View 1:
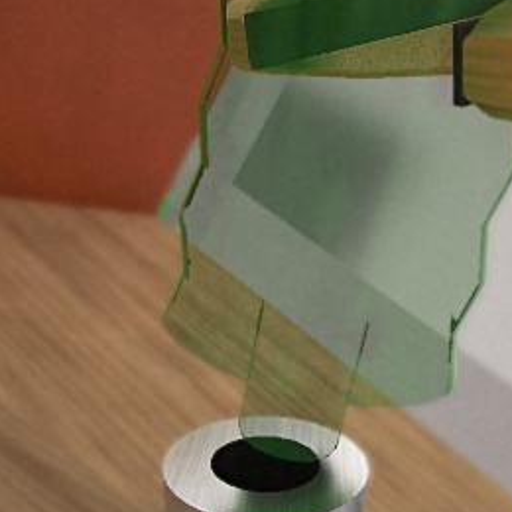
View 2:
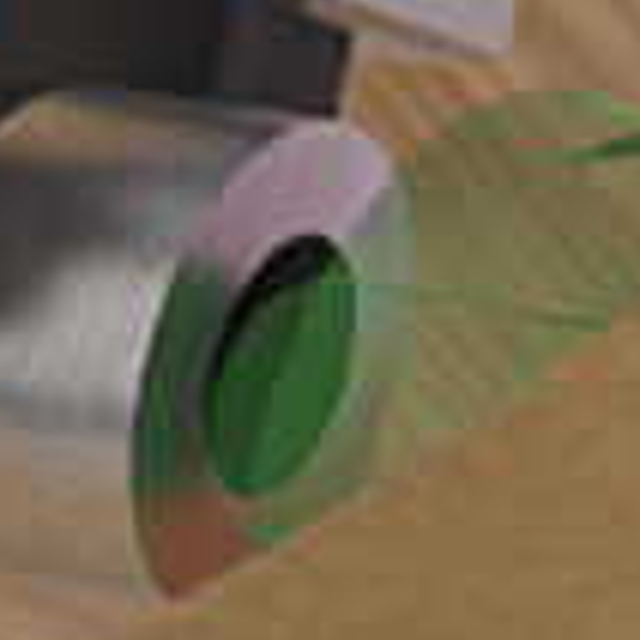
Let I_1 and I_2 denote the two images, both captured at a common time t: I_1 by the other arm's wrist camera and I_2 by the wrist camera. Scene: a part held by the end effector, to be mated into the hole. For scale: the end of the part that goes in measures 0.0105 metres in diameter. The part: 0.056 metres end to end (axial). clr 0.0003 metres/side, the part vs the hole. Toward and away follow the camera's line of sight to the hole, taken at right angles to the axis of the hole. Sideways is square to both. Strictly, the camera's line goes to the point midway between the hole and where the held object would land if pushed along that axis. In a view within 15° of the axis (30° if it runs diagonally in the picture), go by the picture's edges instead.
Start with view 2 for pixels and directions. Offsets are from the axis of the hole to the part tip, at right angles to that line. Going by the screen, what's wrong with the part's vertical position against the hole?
It's low
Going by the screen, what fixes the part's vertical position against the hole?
Bring it higher
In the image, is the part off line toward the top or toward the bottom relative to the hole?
Toward the bottom
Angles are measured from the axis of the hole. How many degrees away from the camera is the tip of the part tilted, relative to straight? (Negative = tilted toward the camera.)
10°
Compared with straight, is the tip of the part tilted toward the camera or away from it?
The tip is tilted 10° away from the camera.
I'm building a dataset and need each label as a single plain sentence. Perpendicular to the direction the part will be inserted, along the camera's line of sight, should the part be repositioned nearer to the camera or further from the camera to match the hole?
It should be repositioned further from the camera.
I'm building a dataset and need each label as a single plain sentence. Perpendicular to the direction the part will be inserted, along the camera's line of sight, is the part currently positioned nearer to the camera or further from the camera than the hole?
It is positioned nearer to the camera.
